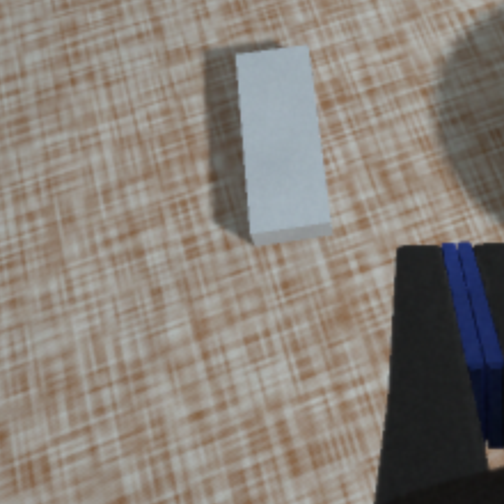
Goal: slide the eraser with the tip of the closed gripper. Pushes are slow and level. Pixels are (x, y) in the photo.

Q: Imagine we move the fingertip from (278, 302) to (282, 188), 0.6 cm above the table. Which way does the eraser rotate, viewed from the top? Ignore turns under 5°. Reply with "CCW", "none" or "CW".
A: none
